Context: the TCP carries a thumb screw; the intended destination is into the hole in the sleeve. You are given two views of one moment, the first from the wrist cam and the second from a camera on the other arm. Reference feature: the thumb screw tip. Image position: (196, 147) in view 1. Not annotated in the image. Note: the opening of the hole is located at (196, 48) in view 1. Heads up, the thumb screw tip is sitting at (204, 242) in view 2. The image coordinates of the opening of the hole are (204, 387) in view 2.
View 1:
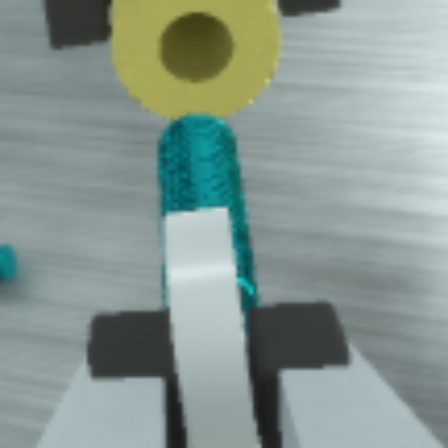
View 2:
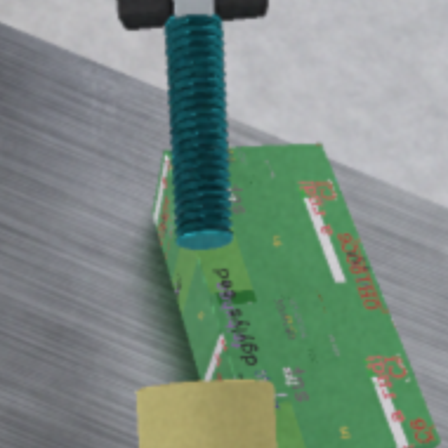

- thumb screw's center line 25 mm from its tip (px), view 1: (206, 258)
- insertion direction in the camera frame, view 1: [-0.02, -0.57, 0.82]
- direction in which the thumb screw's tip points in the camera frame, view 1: [-0.02, -0.57, 0.82]
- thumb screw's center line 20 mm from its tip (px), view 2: (198, 119)
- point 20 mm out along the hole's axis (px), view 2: (198, 265)
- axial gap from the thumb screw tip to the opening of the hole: 24.1 mm
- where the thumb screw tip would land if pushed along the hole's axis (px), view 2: (211, 387)
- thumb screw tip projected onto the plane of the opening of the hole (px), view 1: (189, 62)
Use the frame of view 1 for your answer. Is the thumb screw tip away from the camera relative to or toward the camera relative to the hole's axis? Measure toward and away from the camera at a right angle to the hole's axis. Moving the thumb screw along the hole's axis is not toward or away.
away
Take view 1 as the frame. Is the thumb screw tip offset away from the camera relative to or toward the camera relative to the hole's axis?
away
